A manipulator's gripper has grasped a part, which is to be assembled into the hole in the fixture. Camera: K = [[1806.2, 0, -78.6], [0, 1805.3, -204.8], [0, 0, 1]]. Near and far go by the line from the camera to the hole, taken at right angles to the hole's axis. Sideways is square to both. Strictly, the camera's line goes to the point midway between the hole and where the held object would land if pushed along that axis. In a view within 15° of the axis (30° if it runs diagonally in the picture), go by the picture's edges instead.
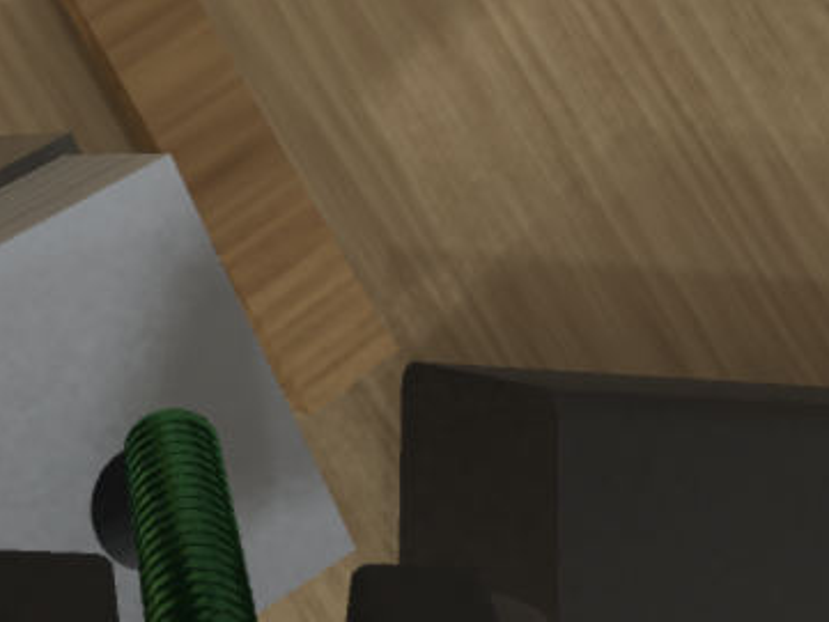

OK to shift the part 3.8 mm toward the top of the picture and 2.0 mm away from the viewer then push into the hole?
No. That move goes the wrong way. Tilt the part's rear end 32.8° toward the top of the picture and 3.2° away from the viewer, pivoting on its tip. Shift the part 3.8 mm toward the bottom of the picture and 2.0 mm away from the viewer. Then slide it straight in.
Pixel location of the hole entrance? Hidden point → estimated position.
(147, 507)
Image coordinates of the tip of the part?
(171, 447)
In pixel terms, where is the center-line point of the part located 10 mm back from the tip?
(191, 564)
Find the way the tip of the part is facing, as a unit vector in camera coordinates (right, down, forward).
[0.02, -0.30, 0.95]
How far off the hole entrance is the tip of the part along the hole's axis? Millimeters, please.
5.1 mm
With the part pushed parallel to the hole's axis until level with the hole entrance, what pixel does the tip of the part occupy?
(139, 435)
